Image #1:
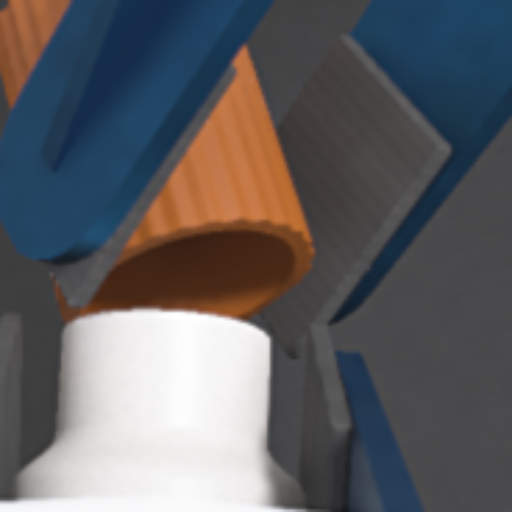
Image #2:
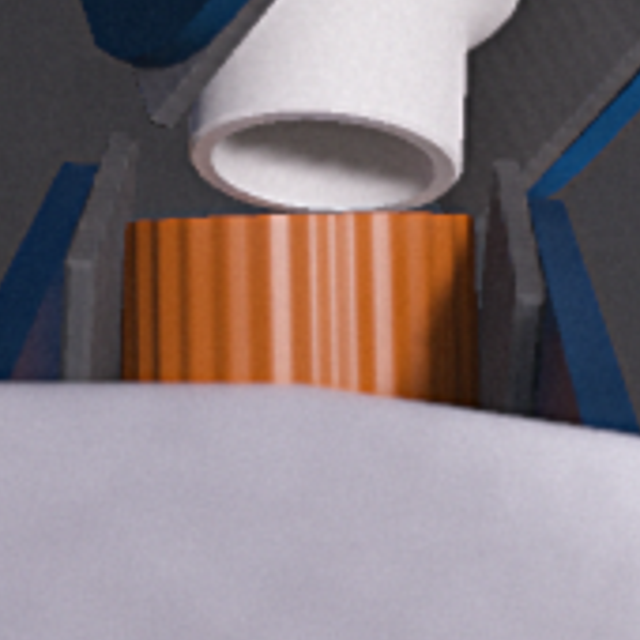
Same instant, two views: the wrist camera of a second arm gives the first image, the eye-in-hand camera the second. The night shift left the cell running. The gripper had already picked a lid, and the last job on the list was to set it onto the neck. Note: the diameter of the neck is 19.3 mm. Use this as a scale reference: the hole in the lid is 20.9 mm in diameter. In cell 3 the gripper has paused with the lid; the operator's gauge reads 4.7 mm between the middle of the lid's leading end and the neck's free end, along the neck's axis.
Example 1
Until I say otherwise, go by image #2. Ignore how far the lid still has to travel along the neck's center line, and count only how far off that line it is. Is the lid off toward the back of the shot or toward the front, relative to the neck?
Toward the front

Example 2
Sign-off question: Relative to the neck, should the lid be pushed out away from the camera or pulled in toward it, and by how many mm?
Out away from the camera, 1.1 mm

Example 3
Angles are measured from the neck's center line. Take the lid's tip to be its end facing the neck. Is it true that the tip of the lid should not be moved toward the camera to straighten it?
Yes

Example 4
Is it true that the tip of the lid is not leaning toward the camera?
No

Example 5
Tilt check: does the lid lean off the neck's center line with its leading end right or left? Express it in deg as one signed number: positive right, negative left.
-6

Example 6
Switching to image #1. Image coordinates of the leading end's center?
[189, 287]

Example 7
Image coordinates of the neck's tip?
[166, 334]

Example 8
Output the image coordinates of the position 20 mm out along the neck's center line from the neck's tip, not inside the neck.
[177, 132]

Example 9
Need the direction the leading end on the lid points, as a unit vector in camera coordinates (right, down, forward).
[0.26, 0.84, -0.48]

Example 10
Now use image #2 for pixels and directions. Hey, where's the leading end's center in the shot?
[296, 220]

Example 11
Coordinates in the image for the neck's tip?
[323, 166]

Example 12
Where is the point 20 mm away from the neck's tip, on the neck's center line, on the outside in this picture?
[303, 443]

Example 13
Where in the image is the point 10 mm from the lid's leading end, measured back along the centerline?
[300, 367]

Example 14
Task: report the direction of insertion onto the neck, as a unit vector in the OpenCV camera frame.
[0.07, -0.89, 0.46]

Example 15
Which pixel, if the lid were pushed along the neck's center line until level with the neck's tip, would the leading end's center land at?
[301, 158]

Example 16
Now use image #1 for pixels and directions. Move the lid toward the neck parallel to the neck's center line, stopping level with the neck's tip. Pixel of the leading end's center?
[187, 335]

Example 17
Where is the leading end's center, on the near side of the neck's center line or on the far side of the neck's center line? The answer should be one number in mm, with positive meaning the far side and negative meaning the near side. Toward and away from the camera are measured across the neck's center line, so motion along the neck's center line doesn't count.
0.2
